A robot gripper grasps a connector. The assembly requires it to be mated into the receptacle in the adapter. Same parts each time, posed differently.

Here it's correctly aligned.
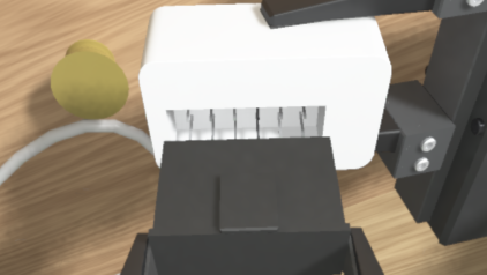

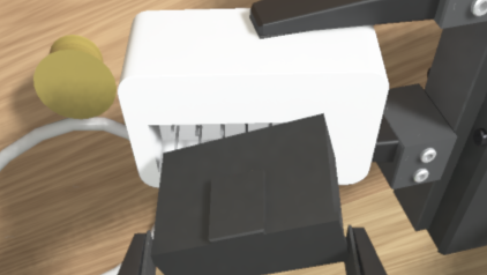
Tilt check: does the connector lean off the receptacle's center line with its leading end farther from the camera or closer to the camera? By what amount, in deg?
Closer, 3 degrees
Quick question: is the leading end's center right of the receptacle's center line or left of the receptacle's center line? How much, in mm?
Right, 3.7 mm
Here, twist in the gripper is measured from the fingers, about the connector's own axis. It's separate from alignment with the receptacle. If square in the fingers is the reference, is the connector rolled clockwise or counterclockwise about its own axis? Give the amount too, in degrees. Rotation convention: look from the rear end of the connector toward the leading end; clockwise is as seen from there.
Counterclockwise, 17 degrees
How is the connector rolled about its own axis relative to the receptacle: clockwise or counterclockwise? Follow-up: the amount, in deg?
Counterclockwise, 17 degrees
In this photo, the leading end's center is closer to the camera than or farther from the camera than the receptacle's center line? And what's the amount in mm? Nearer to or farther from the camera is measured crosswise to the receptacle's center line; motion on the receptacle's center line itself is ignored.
Closer, 0.1 mm
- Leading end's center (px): (249, 154)
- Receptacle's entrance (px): (234, 148)
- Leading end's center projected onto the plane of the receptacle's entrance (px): (249, 147)

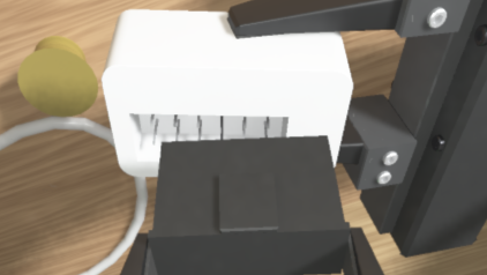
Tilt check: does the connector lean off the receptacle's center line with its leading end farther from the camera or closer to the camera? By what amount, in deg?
0 degrees
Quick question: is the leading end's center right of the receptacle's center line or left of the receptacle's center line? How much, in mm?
Right, 8.9 mm
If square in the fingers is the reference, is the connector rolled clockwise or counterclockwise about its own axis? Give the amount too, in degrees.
0 degrees
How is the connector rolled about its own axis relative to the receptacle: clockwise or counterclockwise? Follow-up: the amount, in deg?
Counterclockwise, 3 degrees
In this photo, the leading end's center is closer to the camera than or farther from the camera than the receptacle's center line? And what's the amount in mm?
Closer, 2.0 mm
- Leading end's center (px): (245, 161)
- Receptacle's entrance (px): (210, 139)
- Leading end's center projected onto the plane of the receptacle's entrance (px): (244, 134)

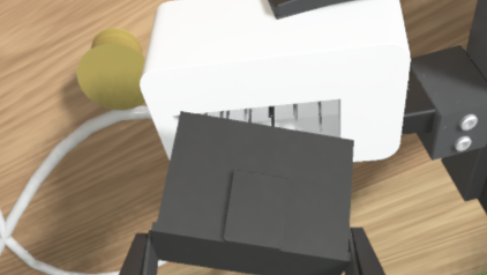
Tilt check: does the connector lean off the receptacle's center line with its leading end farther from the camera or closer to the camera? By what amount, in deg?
Closer, 9 degrees
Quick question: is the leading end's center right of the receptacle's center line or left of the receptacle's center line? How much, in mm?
Right, 1.3 mm
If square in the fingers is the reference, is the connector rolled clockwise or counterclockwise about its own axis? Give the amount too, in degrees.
Clockwise, 7 degrees
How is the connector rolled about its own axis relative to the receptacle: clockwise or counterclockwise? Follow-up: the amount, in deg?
Clockwise, 16 degrees
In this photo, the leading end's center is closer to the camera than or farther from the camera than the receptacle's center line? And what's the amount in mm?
Closer, 2.6 mm
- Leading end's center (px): (263, 144)
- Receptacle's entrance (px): (259, 131)
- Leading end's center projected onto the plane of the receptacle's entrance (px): (264, 123)

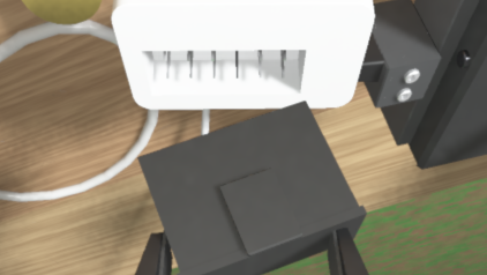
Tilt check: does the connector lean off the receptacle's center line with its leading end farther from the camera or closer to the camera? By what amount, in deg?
Closer, 3 degrees
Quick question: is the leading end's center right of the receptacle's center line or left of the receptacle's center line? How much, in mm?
Left, 0.3 mm
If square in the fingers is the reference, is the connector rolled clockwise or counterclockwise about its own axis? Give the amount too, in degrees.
Clockwise, 1 degree
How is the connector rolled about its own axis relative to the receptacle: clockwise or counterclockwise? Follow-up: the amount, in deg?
Counterclockwise, 1 degree
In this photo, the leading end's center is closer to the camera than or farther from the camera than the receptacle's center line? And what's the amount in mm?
Closer, 3.2 mm
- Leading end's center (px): (224, 145)
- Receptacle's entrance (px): (225, 73)
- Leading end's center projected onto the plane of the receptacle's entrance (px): (224, 63)

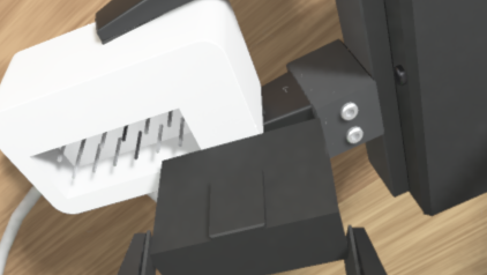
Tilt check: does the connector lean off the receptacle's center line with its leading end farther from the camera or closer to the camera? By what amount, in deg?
0 degrees
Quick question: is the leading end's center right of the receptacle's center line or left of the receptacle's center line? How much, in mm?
Right, 31.1 mm
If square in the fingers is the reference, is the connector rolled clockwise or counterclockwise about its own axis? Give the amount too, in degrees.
Counterclockwise, 17 degrees
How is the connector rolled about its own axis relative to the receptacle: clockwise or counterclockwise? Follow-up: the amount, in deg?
Clockwise, 2 degrees
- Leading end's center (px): (247, 161)
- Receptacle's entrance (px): (118, 157)
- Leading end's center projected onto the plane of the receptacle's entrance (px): (247, 161)

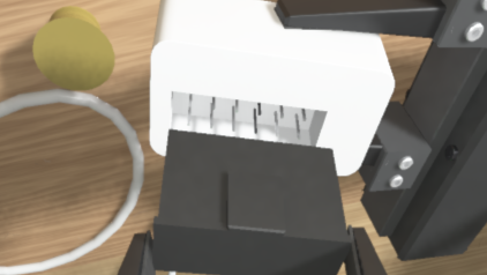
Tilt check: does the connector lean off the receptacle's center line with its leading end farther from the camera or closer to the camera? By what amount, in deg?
0 degrees
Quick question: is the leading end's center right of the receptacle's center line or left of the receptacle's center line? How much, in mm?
0.0 mm
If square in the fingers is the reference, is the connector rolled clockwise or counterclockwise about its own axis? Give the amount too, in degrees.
Clockwise, 10 degrees
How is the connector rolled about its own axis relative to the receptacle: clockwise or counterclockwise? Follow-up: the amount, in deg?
0 degrees
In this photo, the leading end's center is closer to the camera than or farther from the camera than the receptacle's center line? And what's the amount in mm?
0.0 mm
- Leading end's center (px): (247, 161)
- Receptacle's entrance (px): (246, 126)
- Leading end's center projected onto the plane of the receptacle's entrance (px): (246, 126)

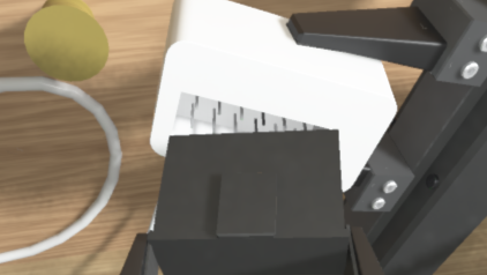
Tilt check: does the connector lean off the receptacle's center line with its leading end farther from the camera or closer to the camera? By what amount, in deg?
Closer, 7 degrees
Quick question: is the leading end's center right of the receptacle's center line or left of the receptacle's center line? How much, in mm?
Right, 1.2 mm
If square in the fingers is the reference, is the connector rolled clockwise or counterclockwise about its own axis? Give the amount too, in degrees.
Counterclockwise, 4 degrees
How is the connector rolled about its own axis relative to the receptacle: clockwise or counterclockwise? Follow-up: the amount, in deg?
Counterclockwise, 22 degrees
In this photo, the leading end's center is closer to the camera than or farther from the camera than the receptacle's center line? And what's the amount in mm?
Closer, 4.5 mm
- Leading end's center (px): (255, 153)
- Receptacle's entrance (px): (249, 134)
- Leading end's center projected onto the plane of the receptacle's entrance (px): (253, 120)
